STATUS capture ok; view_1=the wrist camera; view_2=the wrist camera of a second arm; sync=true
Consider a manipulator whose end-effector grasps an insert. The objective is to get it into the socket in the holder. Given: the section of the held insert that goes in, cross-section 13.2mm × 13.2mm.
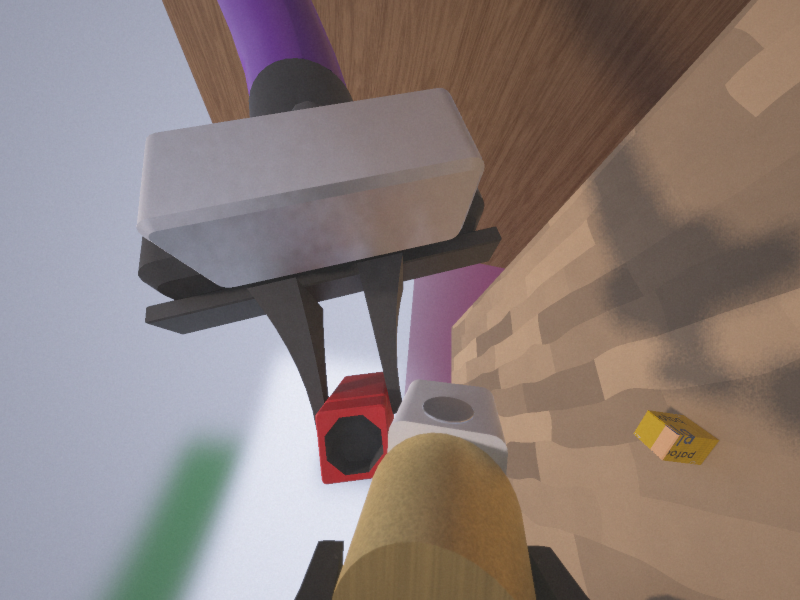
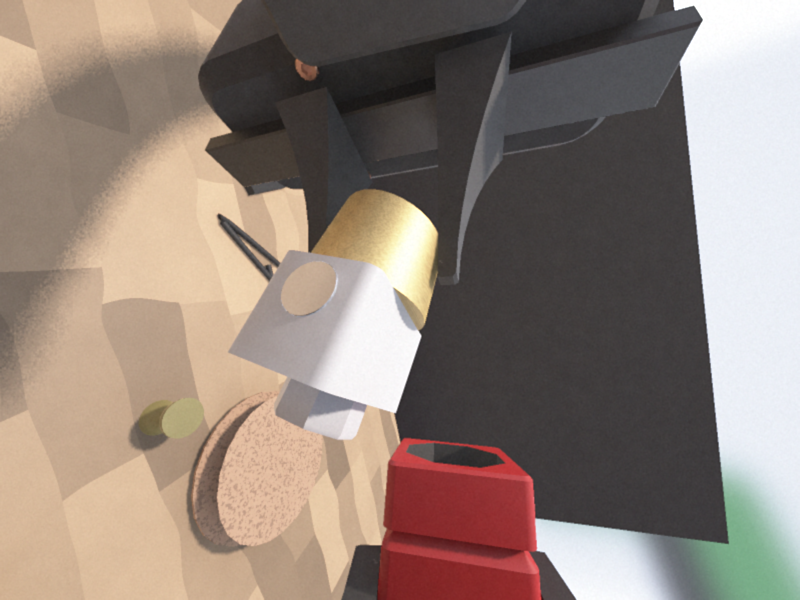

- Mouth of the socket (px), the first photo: [353, 444]
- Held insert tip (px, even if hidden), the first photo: [448, 436]
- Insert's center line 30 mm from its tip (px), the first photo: [435, 579]
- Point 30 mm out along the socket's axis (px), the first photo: [316, 566]
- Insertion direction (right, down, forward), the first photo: [-0.02, 0.04, 1.00]
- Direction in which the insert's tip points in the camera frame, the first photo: [0.22, -0.09, 0.97]
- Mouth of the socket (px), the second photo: [453, 453]
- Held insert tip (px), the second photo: [312, 424]
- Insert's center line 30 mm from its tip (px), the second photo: [380, 268]
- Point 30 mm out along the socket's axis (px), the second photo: [455, 267]
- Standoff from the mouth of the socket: 2.0 mm
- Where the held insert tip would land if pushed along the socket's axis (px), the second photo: [310, 437]
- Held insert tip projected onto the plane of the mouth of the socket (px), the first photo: [446, 432]
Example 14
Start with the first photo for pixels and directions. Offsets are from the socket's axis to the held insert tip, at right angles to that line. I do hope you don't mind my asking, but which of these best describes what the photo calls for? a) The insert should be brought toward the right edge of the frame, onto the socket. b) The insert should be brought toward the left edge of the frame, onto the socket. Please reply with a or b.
b
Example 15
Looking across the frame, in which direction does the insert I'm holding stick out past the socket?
To the right.
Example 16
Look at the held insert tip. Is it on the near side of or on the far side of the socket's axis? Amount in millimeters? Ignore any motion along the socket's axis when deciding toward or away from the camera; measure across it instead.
Near side, 1.8 mm
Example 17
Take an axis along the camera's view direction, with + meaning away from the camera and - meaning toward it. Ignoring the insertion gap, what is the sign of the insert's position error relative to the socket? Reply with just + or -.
-
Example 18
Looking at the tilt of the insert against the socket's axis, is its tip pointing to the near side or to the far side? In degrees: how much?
Near side, 7°
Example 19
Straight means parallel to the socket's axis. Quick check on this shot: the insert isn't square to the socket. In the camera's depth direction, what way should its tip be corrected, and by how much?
Away from the camera, 7°
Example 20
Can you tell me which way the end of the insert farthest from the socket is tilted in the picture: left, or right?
Left
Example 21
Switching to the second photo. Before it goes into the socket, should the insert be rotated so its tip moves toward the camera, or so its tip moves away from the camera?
It should be rotated so its tip moves away from the camera.
